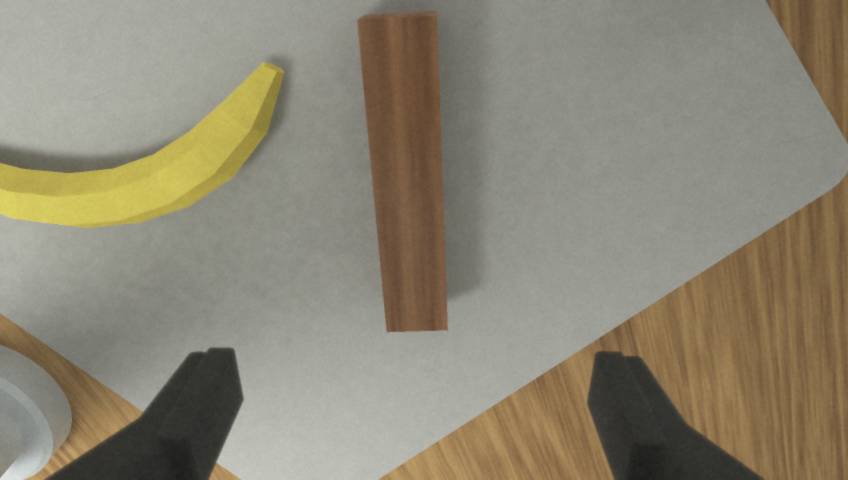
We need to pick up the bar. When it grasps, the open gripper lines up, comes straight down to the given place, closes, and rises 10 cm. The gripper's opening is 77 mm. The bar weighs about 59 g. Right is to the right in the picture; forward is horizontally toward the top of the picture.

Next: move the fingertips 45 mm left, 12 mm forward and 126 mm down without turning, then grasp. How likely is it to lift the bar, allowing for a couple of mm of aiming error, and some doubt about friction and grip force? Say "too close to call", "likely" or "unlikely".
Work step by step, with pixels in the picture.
Open fingertips: (223, 151) and (407, 151)
Their height above the table: 14 mm
Way in: a finger hits the bar at (420, 143).
Answer: unlikely

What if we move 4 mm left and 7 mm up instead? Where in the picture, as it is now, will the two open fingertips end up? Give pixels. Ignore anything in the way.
(212, 395) and (580, 399)

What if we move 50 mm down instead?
(292, 265) and (547, 267)

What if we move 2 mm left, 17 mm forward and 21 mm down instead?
(247, 260) and (568, 262)

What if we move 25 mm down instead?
(270, 310) and (565, 312)

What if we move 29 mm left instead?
(108, 373) and (456, 376)

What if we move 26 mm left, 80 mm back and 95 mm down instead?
(276, 375) and (451, 376)
